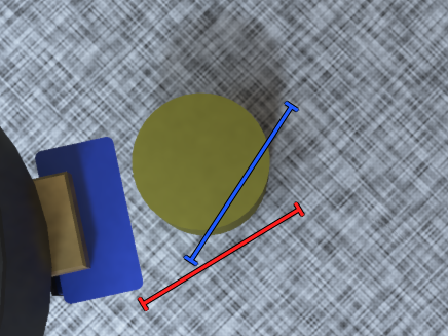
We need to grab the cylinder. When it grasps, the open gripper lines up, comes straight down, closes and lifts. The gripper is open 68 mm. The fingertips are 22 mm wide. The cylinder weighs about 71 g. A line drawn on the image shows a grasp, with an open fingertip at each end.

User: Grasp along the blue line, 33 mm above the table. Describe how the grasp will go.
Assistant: It's held firmly, and lifts cleanly.
